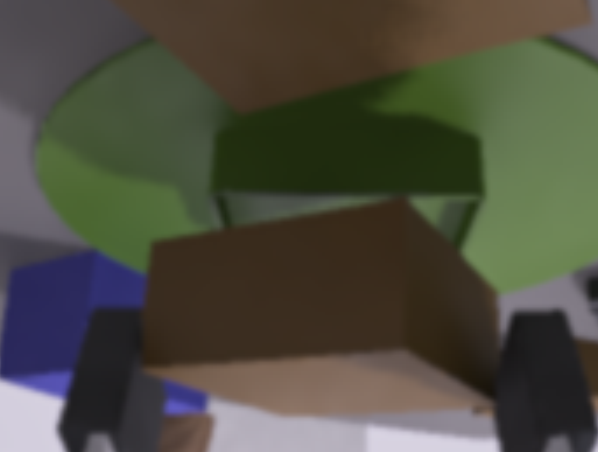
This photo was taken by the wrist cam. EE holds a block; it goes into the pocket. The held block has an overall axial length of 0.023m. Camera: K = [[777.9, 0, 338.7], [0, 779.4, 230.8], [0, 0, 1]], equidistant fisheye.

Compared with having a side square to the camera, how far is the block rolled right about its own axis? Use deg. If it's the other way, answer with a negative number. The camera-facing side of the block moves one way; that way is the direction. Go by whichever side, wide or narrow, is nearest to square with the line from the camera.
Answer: -28
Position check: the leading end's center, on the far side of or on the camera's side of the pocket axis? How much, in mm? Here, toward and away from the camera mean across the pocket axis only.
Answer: Camera's side, 20 mm
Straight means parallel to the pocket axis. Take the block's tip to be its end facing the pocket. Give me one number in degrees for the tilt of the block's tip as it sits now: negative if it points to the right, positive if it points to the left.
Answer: -2°
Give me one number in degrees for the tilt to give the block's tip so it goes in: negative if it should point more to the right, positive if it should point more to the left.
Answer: +2°
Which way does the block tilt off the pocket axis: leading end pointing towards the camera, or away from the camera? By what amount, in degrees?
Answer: Towards, 1 degree
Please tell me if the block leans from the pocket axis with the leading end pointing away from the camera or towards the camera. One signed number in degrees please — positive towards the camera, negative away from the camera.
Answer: 1
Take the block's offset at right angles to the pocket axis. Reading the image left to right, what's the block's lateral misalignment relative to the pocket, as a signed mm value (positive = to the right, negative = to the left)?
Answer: -2 mm
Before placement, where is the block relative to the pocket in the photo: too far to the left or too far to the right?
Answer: It's too far to the left.
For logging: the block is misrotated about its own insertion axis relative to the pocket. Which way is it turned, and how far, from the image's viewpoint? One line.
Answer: counterclockwise 28 degrees
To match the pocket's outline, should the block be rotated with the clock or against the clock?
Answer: with
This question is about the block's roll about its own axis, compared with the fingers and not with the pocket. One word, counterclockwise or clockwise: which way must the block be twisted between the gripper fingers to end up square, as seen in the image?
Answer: clockwise
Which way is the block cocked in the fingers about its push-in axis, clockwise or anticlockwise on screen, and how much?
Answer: anticlockwise, 28°
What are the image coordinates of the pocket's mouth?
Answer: (345, 249)
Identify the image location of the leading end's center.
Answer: (335, 268)
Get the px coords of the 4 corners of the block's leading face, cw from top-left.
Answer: (151, 240), (405, 195), (498, 292), (289, 316)
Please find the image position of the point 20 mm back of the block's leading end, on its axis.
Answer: (330, 377)
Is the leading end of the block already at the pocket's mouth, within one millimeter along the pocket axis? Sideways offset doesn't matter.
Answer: No
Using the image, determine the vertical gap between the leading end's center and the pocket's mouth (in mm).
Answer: 12 mm
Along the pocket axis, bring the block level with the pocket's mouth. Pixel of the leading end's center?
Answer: (336, 208)
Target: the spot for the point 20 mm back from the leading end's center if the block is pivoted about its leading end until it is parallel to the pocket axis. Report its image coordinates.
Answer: (333, 376)
